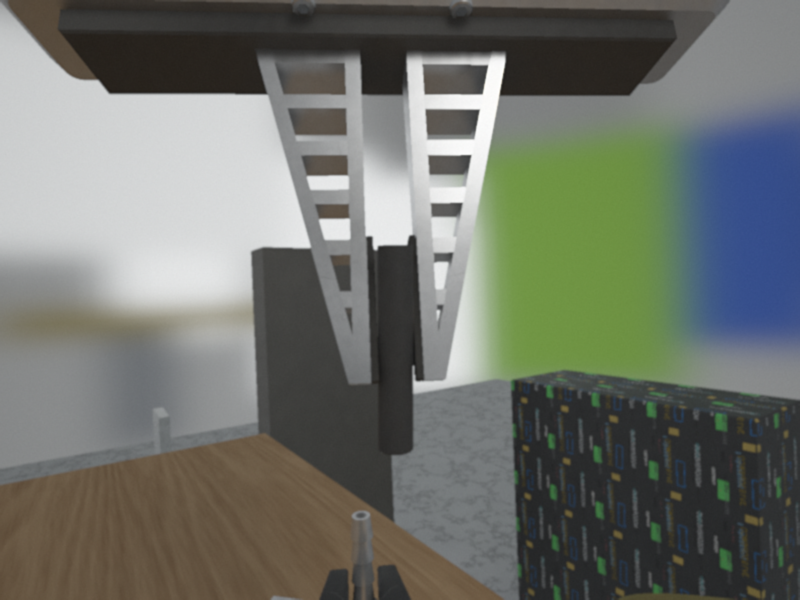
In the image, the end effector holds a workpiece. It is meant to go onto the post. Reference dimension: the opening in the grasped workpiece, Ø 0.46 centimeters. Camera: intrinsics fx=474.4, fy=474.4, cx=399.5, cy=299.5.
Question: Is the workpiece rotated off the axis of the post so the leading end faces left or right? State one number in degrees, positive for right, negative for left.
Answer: -1
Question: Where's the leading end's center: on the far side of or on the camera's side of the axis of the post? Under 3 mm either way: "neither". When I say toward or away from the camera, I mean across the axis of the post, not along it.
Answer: far side
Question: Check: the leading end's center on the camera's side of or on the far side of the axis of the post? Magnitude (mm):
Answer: 11.1 mm to the far side
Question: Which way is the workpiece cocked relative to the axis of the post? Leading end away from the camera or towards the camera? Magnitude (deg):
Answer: 1° towards
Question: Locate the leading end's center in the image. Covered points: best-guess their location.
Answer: x=395, y=449
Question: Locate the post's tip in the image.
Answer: x=360, y=515
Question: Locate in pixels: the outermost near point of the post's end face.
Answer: x=360, y=520
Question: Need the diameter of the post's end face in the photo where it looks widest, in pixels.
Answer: 18
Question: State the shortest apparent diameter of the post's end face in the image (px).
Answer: 9
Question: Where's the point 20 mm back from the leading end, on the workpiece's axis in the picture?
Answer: x=395, y=353
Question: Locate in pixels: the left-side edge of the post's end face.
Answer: x=351, y=515
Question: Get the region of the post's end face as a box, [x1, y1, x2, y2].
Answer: [352, 510, 369, 520]
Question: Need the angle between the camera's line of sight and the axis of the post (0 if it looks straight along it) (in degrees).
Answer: 63
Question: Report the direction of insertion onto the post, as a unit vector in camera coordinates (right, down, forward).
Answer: [0.03, 1.00, 0.05]
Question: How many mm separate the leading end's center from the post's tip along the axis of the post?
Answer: 7.8 mm
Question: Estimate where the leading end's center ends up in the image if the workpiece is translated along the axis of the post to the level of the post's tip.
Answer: x=396, y=486
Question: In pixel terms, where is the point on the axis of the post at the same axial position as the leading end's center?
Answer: x=359, y=473
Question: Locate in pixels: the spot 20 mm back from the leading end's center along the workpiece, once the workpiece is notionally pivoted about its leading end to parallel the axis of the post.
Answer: x=393, y=353
